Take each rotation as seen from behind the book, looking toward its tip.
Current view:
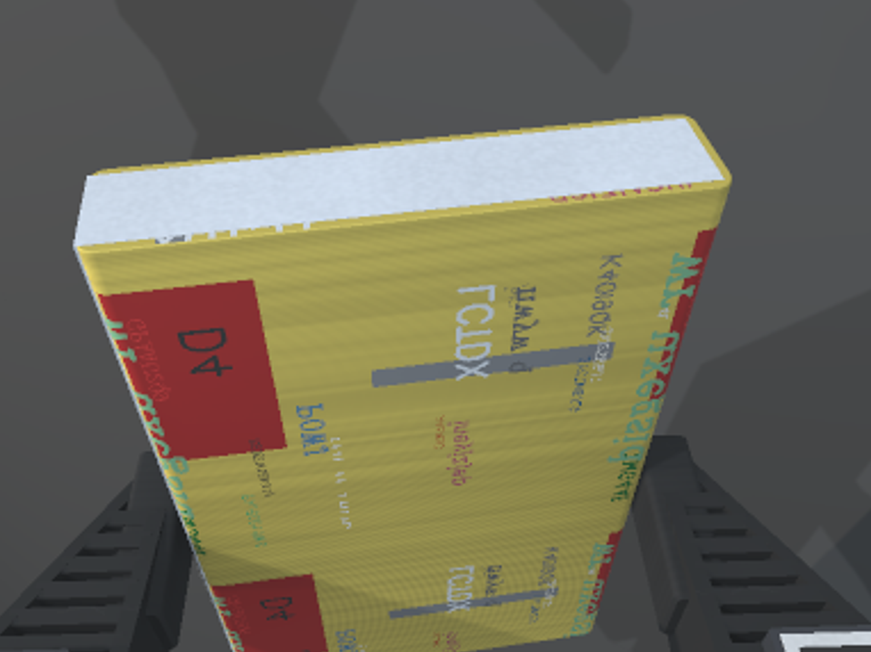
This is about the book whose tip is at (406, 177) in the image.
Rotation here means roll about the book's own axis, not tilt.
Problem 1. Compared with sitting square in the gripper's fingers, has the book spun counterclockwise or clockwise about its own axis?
clockwise
